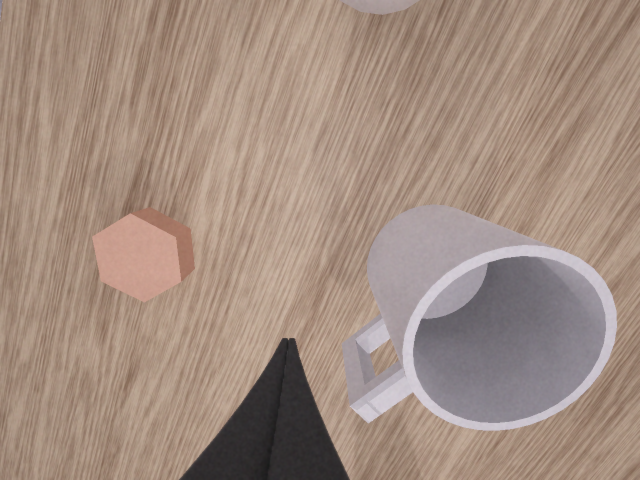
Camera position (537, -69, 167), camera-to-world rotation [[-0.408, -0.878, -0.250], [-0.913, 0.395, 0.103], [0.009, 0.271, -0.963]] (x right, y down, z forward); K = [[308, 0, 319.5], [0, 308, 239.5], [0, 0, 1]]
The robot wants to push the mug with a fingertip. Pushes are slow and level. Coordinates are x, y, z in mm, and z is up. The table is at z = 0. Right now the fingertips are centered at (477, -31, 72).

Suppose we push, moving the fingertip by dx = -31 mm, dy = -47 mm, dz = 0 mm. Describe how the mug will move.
It slides, and turns counterclockwise by about 5° (seen from above).
